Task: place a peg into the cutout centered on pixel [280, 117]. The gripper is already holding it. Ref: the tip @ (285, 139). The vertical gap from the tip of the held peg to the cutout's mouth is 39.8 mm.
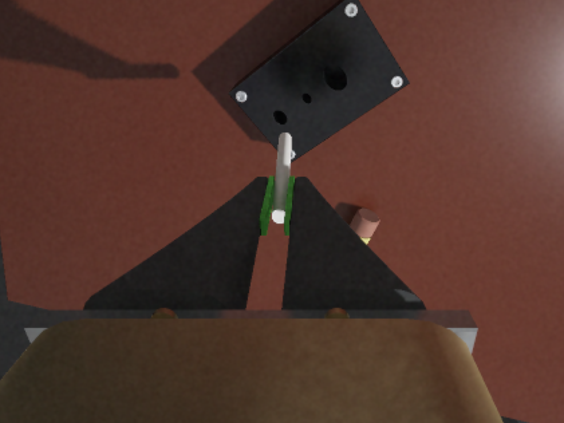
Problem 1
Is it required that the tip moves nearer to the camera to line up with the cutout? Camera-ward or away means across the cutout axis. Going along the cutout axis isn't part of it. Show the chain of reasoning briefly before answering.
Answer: Tip at (285, 139), cutout at (280, 117)
Gap along the axis ≈ 39.8 mm
Pushed straight in, it lands at (291, 112)
Its miss has a component of 8.9 px nearer to the camera
Scale that way ≈ 1.66 px/mm
Offset = 8.9 / 1.66 = 5.4 mm
=> no
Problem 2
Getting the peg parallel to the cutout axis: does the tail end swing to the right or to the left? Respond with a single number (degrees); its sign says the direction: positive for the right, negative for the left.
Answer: -6
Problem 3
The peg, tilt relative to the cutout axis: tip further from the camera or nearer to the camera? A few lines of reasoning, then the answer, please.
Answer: If it were straight, the peg would be seen about 24° from end-on
It's seen about 38° from end-on
Its tail end leans 38 - 24 = 14° further from the camera, so its tip points nearer to the camera
=> nearer
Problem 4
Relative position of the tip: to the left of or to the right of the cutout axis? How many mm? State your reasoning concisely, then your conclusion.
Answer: Tip at (285, 139), cutout at (280, 117)
Gap along the axis ≈ 39.8 mm
Pushed straight in, it lands at (291, 112)
Its miss has a component of 9.9 px to the right
Scale that way ≈ 1.76 px/mm
Offset = 9.9 / 1.76 = 5.6 mm
=> 5.6 mm right
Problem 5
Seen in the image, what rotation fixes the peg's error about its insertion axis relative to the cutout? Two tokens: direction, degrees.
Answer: anticlockwise 37
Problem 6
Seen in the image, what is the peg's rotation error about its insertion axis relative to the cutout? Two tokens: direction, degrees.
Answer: clockwise 37
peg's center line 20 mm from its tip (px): (283, 167)
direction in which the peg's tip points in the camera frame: [0.00, -0.71, 0.71]
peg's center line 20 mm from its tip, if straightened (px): (280, 157)
